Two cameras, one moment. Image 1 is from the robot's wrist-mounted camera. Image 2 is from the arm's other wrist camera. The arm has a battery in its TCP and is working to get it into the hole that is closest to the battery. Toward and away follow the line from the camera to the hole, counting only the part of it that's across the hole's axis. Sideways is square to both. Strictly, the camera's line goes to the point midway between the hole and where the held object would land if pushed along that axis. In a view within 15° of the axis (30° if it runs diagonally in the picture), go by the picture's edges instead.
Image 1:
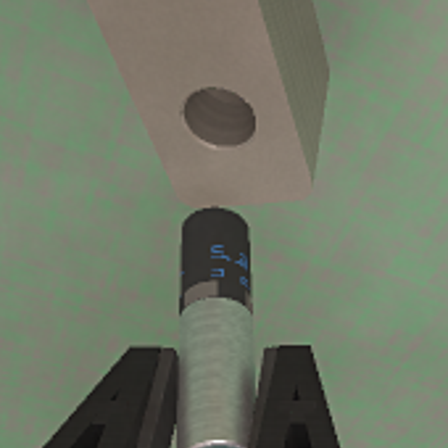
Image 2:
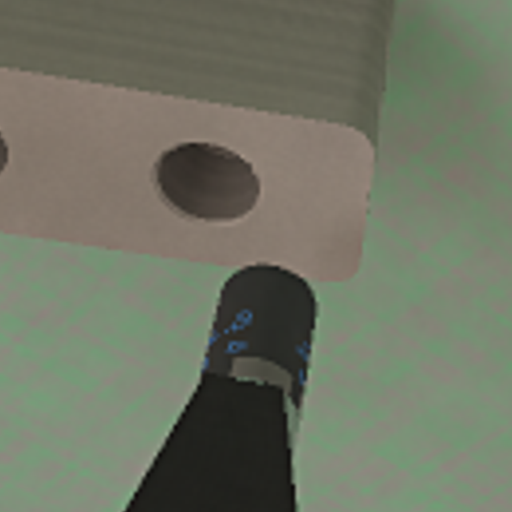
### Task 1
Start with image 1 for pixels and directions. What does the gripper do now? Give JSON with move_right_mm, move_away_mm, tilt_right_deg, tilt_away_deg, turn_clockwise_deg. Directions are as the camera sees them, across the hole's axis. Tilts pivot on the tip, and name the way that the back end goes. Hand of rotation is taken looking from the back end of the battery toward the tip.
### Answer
{"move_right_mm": -3.6, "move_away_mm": -8.6, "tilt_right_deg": -9, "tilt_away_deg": 4, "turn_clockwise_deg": 0}
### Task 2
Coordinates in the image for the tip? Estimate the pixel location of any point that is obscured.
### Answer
[215, 230]
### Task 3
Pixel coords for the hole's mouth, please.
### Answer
[219, 120]
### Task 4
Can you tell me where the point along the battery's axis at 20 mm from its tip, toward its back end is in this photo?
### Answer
[216, 325]
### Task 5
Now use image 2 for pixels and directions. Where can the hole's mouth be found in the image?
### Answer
[207, 186]
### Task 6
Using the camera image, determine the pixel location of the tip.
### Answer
[269, 302]
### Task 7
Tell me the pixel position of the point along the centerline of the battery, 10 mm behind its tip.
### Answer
[257, 359]
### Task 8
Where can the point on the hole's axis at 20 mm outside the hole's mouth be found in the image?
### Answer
[175, 312]
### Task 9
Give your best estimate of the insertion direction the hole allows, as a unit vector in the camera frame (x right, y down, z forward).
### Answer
[0.02, -0.78, 0.62]
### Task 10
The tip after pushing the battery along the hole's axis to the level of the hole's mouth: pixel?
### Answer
[288, 204]
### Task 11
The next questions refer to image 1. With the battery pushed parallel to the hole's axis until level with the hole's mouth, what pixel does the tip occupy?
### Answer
[231, 165]
